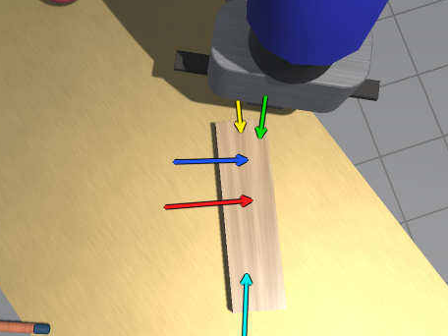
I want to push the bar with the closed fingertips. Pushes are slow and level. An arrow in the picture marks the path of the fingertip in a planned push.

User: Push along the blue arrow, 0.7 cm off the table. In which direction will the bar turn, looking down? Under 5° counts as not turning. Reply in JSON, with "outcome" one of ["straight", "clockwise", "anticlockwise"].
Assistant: {"outcome": "clockwise"}
